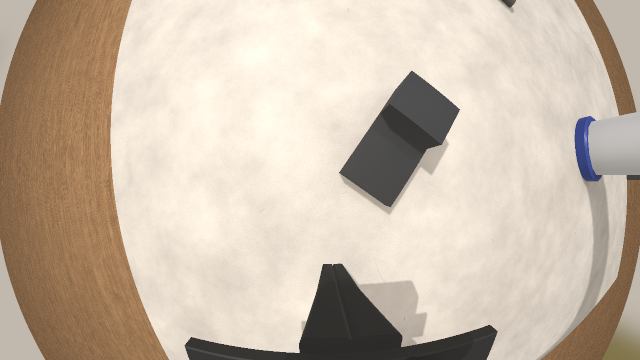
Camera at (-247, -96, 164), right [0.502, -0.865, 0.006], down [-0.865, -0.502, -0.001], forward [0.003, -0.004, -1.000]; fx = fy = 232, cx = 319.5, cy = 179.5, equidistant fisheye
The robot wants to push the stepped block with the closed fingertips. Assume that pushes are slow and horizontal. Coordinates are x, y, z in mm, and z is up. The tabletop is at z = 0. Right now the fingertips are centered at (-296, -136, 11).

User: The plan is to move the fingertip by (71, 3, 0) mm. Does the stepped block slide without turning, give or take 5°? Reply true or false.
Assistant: true

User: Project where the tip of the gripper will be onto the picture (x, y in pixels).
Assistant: (381, 178)

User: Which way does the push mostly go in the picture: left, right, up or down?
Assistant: up

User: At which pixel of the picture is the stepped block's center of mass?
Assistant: (404, 131)

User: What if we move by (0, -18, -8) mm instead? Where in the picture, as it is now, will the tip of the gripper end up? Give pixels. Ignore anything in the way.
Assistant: (352, 276)

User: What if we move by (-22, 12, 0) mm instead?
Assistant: (302, 285)

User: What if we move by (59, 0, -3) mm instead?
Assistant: (375, 196)
